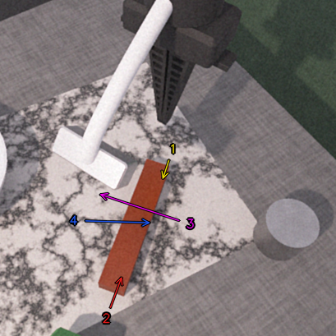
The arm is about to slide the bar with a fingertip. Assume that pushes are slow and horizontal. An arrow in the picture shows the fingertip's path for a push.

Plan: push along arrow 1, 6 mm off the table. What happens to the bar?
It slides along with almost no turn.
